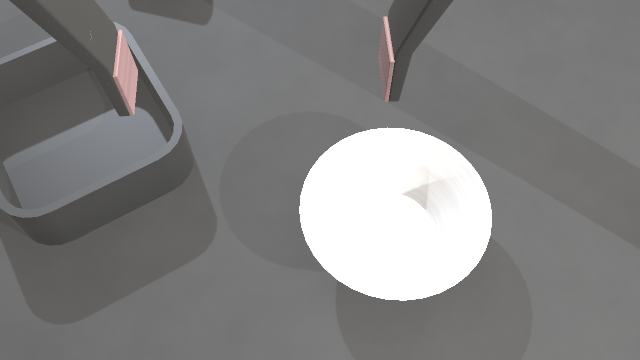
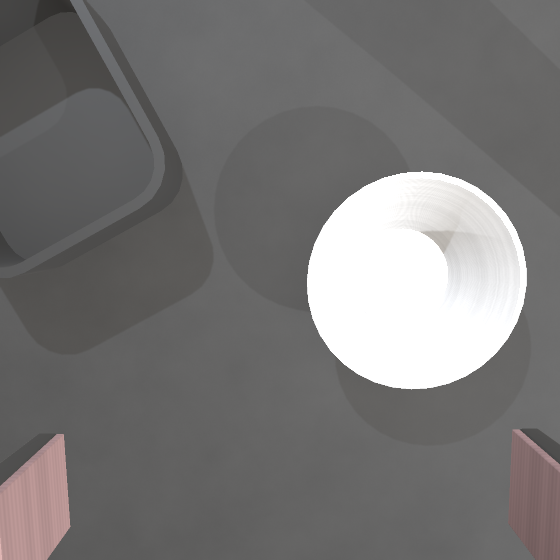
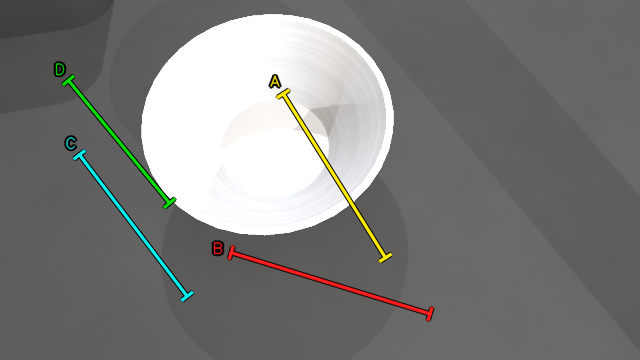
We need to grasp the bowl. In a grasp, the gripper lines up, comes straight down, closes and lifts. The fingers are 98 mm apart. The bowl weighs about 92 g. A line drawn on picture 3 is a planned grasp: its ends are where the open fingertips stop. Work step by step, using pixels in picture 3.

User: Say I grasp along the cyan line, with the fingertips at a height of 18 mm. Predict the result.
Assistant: Open fingertips: [79, 154] and [187, 296]
Way in: clear.
Between the pads: nothing. They close 11 mm to the side of it.
Answer: The fingers miss it, and close on air.
